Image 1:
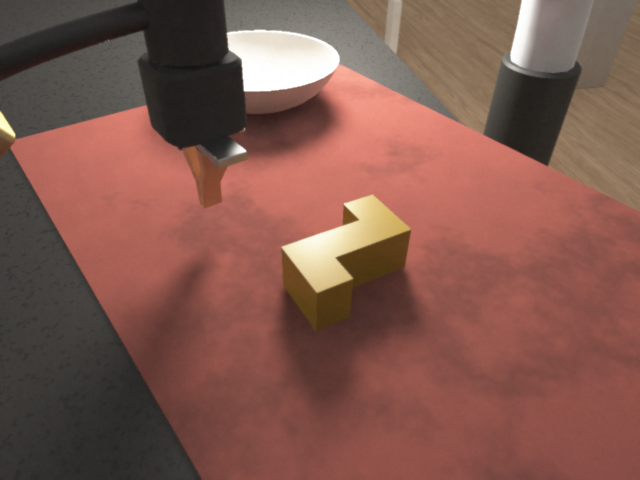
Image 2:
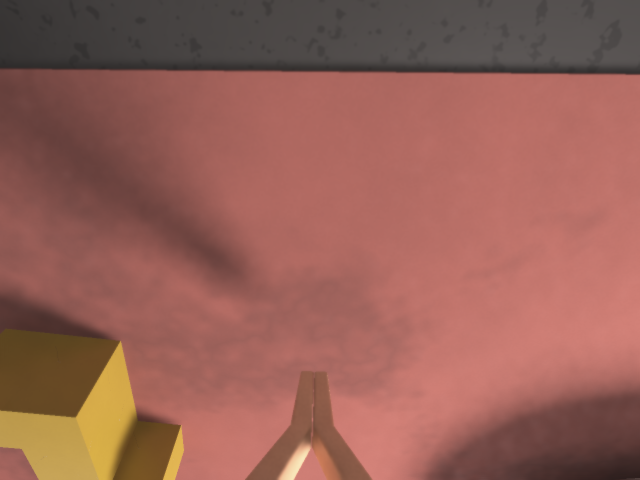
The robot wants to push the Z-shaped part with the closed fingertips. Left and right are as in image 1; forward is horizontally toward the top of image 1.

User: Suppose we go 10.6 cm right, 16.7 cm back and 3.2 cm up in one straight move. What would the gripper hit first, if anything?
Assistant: Nothing
